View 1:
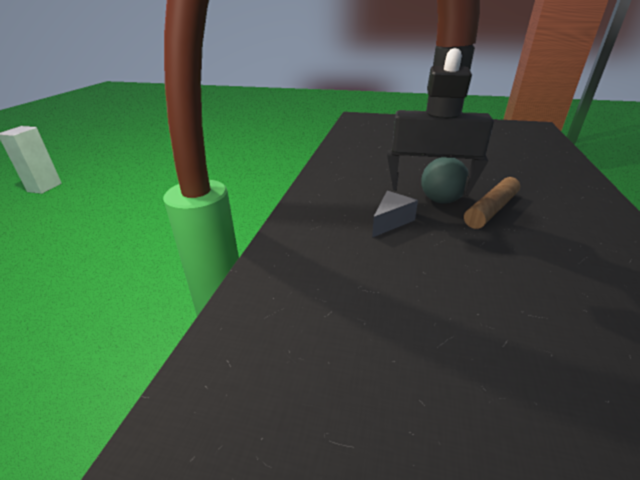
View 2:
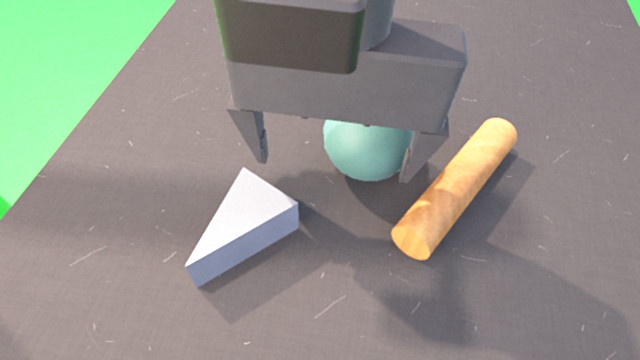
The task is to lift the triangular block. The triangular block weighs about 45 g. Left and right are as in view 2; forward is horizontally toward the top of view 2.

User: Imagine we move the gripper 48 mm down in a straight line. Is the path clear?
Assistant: No
